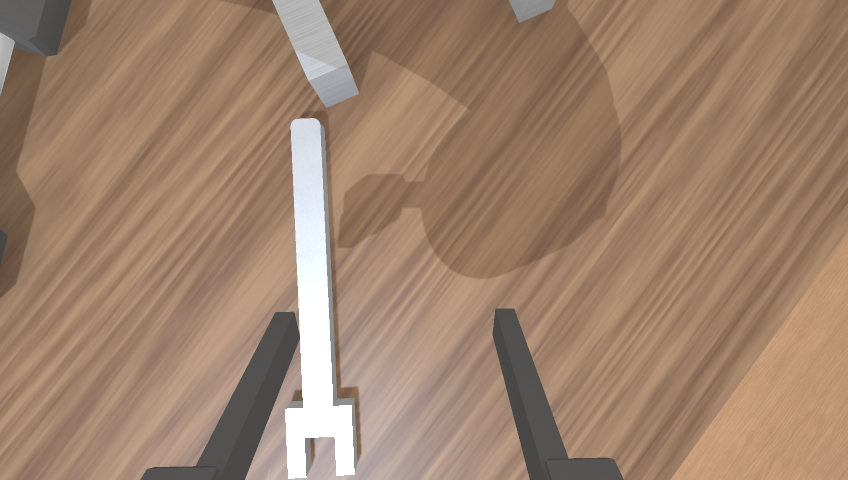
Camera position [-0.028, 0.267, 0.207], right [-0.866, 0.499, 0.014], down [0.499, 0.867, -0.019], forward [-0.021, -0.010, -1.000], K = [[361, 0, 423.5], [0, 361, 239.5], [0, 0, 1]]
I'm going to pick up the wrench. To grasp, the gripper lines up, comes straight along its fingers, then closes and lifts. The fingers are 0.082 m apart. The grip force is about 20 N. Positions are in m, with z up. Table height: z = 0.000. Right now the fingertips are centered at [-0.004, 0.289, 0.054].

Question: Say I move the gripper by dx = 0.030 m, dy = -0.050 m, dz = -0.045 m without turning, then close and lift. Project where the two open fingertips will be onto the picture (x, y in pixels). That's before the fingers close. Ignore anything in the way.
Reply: [232, 253] and [383, 252]

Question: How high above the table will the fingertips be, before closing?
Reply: 0.008 m

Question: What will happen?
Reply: It's held firmly, and lifts cleanly.

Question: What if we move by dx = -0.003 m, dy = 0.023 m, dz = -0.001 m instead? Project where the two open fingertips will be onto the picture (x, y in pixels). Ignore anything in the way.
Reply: [333, 365] and [526, 362]

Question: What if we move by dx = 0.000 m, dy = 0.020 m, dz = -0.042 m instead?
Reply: [342, 339] and [496, 336]

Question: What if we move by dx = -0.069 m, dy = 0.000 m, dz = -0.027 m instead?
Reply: [438, 241] and [601, 239]

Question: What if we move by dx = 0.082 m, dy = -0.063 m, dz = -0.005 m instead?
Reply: [61, 289] and [253, 286]

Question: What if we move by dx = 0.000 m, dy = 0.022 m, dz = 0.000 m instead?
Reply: [324, 368] and [519, 365]

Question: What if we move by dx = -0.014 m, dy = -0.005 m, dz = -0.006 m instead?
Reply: [325, 294] and [513, 291]

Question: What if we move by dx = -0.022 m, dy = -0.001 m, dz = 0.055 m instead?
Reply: [299, 319] and [602, 314]
